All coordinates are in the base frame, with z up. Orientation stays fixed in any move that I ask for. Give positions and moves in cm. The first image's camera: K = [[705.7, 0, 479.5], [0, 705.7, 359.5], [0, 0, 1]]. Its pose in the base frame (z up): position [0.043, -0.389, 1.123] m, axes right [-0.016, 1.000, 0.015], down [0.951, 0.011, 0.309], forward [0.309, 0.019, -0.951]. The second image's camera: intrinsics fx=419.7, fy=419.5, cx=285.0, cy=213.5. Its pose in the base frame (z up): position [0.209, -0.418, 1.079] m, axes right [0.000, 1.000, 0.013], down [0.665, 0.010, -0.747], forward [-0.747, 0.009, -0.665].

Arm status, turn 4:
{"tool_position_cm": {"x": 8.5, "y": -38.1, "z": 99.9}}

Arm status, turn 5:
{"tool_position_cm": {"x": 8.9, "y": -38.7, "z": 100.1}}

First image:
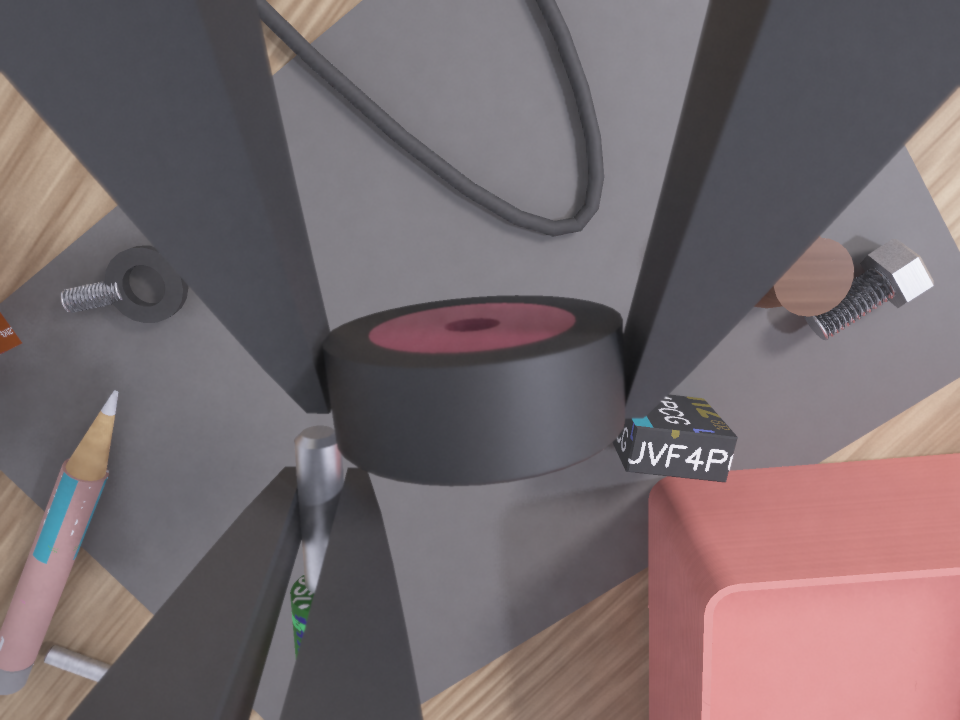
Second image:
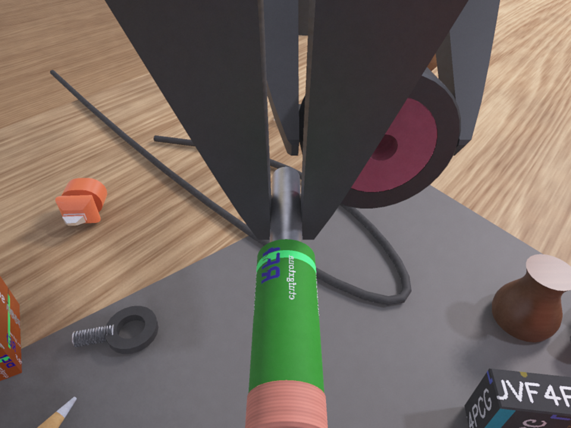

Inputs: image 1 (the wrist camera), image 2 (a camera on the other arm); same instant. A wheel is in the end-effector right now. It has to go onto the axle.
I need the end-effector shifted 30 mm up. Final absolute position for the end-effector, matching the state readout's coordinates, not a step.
{"x": 8.9, "y": -38.7, "z": 103.1}

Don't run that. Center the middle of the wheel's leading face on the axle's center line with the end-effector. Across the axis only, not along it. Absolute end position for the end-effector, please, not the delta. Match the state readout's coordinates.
{"x": 8.9, "y": -41.8, "z": 99.4}
